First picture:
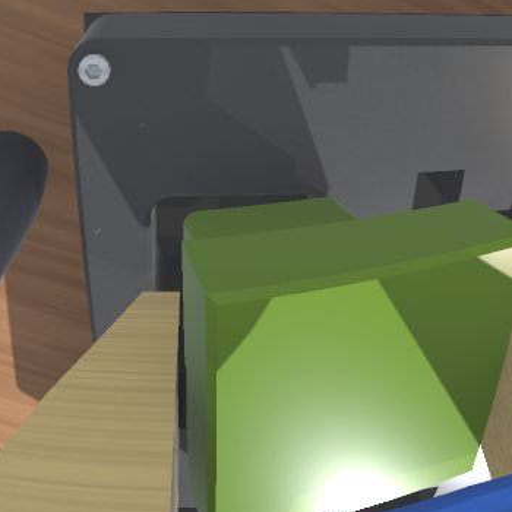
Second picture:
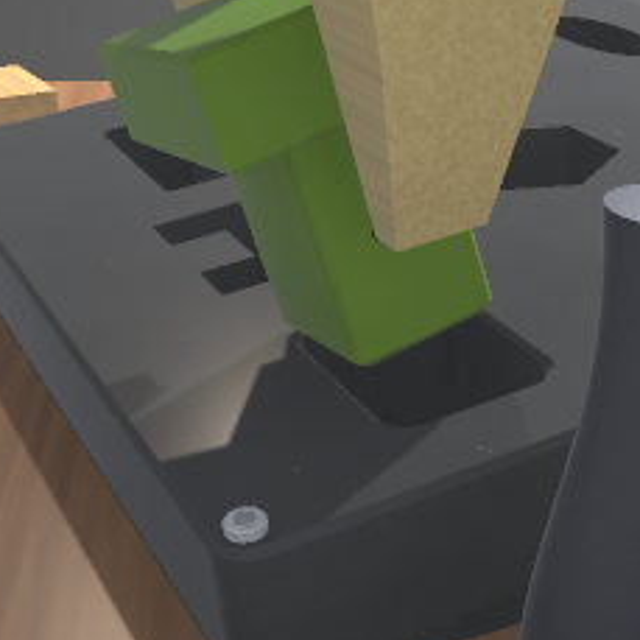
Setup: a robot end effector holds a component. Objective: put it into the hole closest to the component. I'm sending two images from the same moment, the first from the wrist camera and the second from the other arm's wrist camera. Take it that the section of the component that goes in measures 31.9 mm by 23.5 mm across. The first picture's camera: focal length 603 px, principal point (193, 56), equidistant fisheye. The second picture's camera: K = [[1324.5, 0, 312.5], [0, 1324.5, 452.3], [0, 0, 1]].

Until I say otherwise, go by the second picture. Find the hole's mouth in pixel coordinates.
(418, 350)
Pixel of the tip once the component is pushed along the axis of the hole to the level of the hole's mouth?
(387, 346)
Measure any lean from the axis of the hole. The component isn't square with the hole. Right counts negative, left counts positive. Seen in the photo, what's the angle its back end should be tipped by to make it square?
-12°
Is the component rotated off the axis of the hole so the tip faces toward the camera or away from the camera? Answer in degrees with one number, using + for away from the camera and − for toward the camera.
-6
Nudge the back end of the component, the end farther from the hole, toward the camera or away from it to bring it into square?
Toward the camera
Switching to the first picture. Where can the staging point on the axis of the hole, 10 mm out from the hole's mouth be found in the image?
(242, 283)
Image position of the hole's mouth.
(238, 254)
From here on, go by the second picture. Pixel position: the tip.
(384, 316)
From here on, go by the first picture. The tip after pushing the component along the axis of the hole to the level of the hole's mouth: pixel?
(258, 241)
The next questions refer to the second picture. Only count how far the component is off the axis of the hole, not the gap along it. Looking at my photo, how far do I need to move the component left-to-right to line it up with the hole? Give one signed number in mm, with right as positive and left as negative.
+4.8 mm
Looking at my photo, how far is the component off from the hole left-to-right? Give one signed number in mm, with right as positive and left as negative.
-4.8 mm
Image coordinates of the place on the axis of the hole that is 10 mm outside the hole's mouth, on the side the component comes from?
(414, 292)
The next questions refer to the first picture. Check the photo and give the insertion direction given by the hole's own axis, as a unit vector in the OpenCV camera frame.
[-0.01, -0.27, 0.96]
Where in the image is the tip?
(261, 255)
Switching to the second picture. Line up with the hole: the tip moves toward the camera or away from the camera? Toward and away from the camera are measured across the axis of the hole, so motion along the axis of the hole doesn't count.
toward
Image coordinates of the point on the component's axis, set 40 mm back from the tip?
(303, 65)
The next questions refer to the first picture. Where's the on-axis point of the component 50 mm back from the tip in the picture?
(372, 409)
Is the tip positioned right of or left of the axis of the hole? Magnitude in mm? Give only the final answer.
right, 4.6 mm
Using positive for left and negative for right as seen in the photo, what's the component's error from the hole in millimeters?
-4.6 mm
